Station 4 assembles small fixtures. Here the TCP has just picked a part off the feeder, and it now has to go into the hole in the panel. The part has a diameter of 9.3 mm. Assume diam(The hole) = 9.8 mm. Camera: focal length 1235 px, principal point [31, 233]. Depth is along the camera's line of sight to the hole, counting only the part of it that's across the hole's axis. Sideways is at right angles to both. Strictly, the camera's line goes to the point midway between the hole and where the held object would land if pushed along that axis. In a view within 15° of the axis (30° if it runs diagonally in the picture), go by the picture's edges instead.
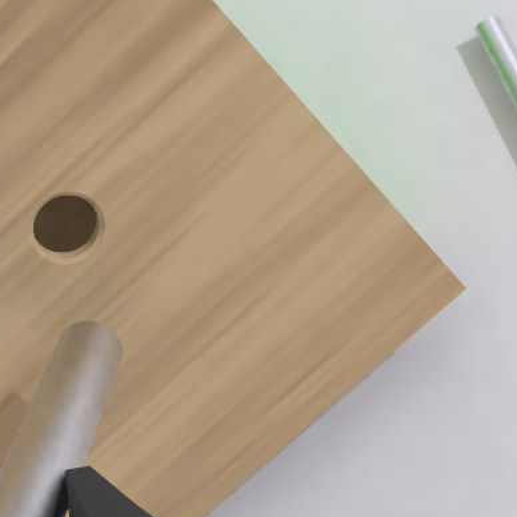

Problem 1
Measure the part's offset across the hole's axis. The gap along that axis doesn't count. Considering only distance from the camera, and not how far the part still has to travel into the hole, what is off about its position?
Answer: It is too far from the camera

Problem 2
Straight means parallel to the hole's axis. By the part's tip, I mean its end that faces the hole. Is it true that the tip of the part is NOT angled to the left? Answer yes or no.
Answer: yes

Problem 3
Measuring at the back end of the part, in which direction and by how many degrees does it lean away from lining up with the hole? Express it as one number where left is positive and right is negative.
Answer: +24°

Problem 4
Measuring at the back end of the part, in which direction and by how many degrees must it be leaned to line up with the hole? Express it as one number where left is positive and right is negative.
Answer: -24°
